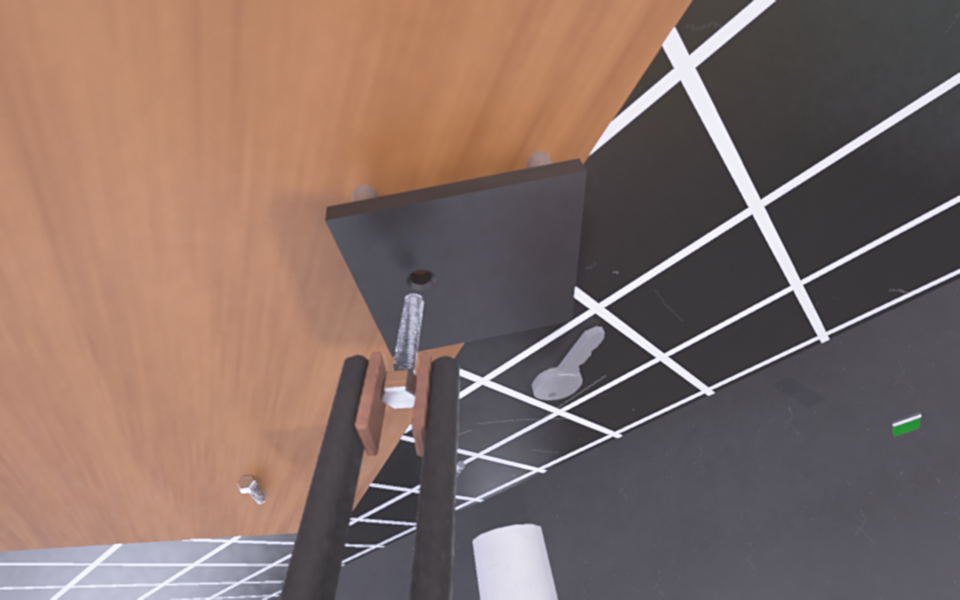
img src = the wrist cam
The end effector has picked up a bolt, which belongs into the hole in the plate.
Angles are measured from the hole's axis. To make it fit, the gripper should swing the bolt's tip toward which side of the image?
Left
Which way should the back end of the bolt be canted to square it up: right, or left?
It should be canted right.
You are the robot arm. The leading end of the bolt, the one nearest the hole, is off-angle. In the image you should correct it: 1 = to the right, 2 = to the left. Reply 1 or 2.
2
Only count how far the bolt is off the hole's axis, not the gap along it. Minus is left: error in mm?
-2 mm
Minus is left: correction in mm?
2 mm
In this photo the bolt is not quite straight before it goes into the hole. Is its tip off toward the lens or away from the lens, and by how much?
Away from the lens, 2.7°
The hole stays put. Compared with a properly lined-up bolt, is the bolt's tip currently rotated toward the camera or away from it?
The tip is rotated 2.7° away from the camera.
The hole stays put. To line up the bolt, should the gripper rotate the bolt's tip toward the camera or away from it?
Rotate the tip 2.7° toward the camera.
